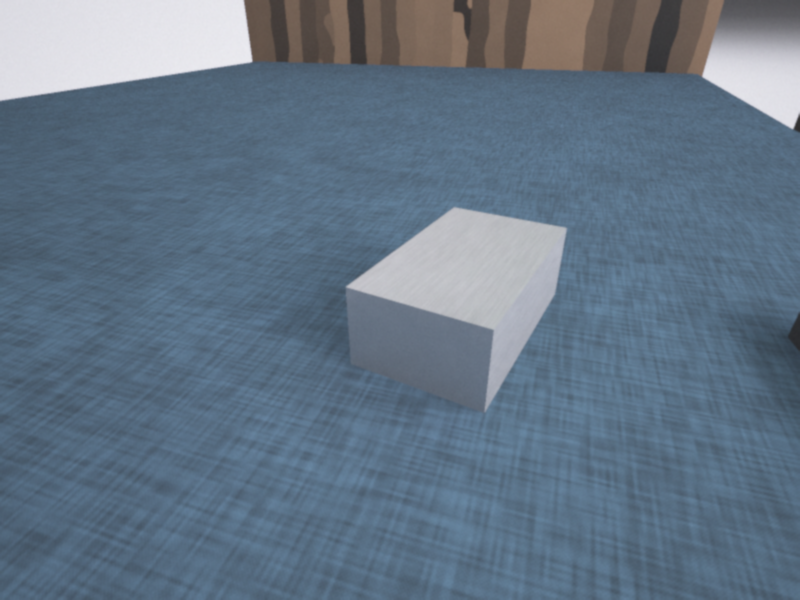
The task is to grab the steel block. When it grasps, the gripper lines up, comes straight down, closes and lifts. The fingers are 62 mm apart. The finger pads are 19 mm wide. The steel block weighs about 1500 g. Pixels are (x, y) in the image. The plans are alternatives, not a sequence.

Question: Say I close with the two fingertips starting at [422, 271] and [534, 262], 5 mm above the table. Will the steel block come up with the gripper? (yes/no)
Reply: no

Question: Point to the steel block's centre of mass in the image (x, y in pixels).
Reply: [466, 291]

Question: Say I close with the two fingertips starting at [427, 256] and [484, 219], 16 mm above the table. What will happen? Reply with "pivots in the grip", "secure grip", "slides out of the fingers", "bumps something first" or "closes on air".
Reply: bumps something first
